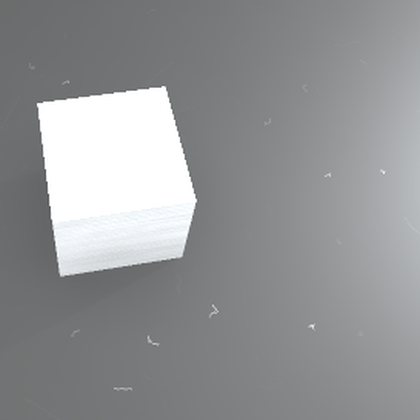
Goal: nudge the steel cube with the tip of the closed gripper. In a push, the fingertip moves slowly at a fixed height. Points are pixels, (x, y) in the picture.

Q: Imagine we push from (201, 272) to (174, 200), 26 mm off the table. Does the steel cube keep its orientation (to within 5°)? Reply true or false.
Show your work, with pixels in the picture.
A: In the picture, it goes mostly up.
The center of mass is at (112, 182).
The push's line passes right of the center of mass.
Pushing up, right of the center of mass, turns it counterclockwise.
Answer: false
